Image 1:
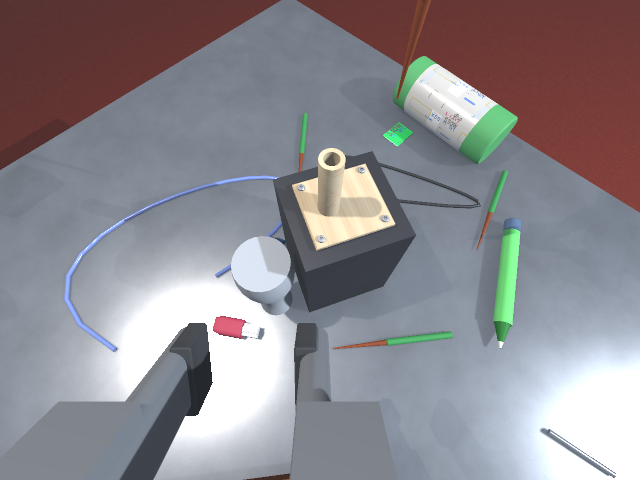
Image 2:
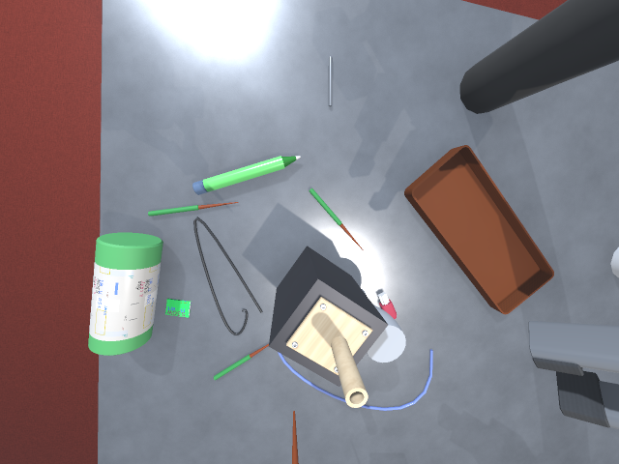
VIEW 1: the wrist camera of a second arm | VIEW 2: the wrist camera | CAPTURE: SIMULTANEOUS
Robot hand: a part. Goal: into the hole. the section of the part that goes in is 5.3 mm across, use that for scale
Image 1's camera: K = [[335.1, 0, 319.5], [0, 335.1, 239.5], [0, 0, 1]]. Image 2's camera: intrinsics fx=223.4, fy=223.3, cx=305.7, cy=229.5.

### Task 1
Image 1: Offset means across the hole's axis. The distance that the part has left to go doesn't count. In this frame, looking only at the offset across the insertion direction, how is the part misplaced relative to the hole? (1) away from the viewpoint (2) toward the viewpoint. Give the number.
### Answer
1
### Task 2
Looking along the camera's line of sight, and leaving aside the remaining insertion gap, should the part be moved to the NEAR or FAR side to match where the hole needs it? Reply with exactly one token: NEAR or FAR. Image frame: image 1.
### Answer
NEAR
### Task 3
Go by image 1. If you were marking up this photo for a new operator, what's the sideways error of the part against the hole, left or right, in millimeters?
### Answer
Right, 29.2 mm
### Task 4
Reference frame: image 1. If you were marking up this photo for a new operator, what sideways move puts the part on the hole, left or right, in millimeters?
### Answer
Left, 29.2 mm
